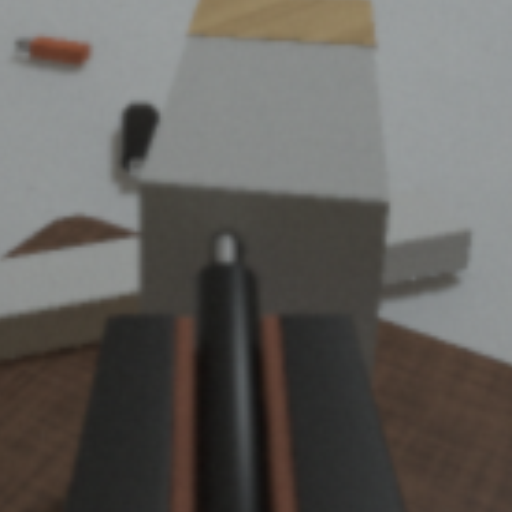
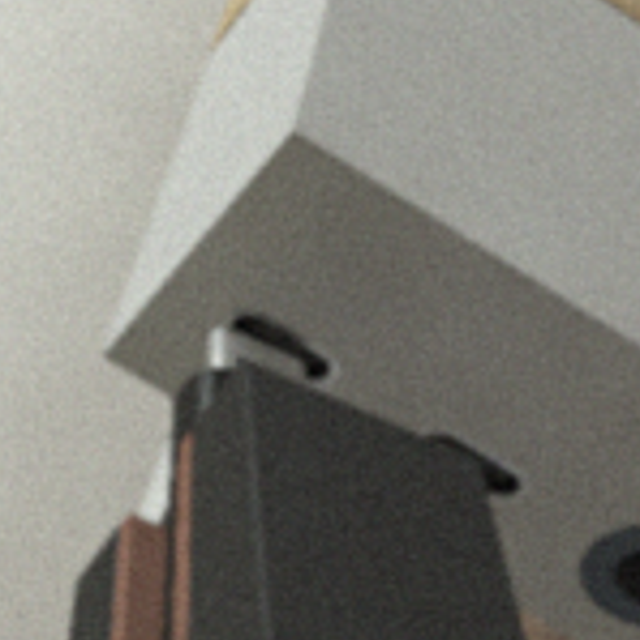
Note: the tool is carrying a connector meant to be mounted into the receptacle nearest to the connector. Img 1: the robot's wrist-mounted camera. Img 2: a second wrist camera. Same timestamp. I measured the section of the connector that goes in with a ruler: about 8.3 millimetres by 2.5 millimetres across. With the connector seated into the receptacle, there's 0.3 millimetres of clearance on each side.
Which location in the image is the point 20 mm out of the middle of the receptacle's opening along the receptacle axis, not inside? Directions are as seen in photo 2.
(235, 540)

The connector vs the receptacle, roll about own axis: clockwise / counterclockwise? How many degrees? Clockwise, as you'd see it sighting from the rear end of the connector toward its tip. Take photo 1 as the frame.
3 degrees counterclockwise

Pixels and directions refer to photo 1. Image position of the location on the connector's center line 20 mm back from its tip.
(229, 392)

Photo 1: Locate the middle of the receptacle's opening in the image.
(226, 266)

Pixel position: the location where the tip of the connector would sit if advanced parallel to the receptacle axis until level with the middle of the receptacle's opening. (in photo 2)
(259, 336)

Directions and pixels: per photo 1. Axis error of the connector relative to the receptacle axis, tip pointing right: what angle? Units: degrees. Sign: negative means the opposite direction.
-7

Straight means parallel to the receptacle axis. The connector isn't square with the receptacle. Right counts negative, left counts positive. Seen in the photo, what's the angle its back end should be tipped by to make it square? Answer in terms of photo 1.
7°

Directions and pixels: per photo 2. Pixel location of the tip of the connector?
(255, 352)

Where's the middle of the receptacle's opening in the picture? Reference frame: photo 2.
(280, 348)

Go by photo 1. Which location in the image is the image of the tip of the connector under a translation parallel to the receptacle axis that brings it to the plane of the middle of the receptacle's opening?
(227, 252)

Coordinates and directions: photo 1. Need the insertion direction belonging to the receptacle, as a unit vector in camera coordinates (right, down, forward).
[0.18, -0.36, 0.92]

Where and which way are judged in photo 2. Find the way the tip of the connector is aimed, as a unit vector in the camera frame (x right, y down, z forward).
[0.06, -0.50, 0.87]

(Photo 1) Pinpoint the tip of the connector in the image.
(225, 261)

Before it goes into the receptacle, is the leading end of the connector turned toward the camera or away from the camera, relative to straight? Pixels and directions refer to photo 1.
toward

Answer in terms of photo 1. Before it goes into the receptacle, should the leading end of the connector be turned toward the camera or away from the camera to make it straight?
away

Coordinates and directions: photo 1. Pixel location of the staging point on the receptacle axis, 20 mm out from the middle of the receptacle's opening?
(209, 371)

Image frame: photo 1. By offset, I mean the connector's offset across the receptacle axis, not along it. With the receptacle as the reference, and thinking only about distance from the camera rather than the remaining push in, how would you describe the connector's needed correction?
Further from the camera
